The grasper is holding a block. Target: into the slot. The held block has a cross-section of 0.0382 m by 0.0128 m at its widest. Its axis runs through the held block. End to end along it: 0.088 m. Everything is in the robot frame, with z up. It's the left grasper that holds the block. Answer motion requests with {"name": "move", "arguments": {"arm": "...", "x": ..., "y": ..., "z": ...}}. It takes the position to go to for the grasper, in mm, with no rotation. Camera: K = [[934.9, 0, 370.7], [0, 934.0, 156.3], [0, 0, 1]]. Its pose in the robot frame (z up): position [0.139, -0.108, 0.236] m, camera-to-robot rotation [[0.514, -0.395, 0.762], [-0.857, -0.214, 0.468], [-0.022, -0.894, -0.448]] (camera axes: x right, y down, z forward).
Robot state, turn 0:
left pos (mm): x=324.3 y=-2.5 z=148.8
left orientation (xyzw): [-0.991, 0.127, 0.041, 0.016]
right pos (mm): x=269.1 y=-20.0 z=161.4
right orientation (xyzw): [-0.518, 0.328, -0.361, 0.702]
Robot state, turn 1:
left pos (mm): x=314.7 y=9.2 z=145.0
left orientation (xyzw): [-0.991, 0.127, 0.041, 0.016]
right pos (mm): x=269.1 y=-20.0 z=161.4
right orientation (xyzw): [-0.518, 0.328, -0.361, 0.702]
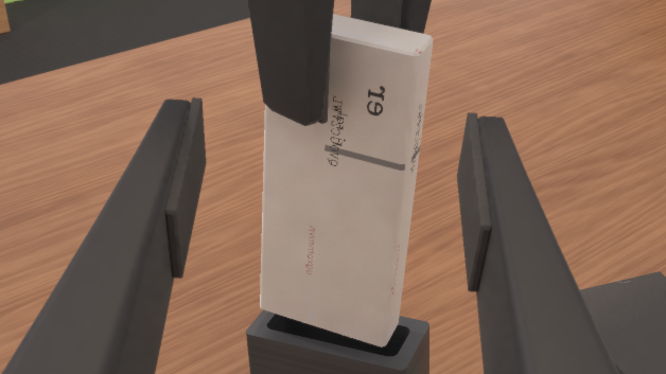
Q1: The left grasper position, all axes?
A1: x=314.7 y=9.2 z=145.0
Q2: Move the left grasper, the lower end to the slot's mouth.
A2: {"name": "move", "arguments": {"arm": "left", "x": 315.2, "y": 6.6, "z": 141.4}}
